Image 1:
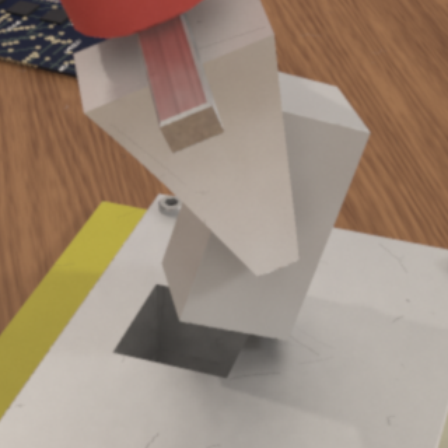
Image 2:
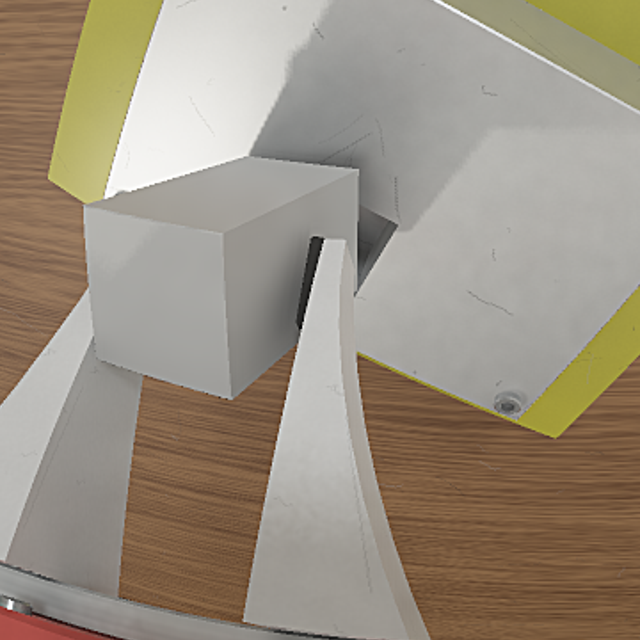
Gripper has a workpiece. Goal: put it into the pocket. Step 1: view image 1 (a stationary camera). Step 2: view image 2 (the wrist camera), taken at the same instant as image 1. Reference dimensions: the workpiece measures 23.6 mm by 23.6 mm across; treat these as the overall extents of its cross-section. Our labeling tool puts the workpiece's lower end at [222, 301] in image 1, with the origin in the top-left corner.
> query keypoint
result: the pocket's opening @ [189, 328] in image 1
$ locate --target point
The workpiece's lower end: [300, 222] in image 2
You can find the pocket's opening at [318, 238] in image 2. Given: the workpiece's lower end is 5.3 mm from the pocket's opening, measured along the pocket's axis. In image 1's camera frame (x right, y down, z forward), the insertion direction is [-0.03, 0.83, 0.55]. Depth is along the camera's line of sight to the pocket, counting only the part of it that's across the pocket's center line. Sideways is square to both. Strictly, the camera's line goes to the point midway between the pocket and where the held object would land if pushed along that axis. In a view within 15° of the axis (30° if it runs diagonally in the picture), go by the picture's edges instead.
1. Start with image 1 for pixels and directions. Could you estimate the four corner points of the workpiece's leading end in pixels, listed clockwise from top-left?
[161, 264], [262, 283], [287, 341], [179, 321]
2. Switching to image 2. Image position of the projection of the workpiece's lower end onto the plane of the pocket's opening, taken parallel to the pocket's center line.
[308, 207]
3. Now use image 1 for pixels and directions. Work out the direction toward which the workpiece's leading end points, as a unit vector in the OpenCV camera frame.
[-0.33, 0.87, 0.37]
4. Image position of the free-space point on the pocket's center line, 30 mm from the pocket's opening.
[188, 210]
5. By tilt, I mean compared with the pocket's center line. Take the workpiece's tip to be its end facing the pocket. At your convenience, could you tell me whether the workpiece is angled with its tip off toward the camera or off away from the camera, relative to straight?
Toward
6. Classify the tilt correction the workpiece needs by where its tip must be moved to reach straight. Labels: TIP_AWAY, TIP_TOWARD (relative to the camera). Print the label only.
TIP_AWAY
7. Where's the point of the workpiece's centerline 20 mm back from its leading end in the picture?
[253, 219]
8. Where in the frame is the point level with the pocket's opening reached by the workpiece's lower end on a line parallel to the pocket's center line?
[222, 321]
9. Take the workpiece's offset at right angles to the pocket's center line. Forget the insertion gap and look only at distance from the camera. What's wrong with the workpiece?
Too far from the camera.
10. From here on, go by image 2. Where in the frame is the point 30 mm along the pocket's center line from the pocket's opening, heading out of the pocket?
[271, 337]
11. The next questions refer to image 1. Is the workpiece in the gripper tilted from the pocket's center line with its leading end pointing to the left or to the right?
Left
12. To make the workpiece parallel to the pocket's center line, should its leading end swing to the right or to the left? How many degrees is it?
Right, 18°
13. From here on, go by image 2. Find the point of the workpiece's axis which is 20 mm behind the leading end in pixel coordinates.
[250, 250]
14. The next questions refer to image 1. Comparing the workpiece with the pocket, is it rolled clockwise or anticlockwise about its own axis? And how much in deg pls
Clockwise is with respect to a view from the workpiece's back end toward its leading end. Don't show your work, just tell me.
Anticlockwise, 29°
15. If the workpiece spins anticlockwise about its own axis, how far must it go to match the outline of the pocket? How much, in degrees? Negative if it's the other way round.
-29
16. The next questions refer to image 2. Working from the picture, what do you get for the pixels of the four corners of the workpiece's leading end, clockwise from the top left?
[247, 155], [359, 169], [357, 289], [248, 270]
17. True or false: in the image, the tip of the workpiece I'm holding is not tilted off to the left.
True
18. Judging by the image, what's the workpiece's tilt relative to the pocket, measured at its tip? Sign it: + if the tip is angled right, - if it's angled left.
15°
